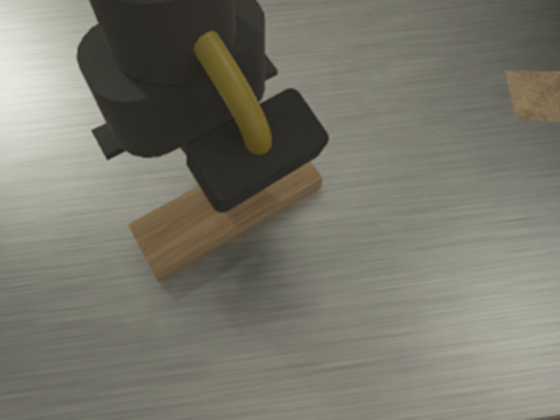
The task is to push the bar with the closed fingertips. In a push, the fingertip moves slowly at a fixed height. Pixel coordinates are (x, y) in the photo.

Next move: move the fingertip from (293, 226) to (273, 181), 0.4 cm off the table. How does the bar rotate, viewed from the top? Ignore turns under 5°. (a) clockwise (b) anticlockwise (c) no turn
b
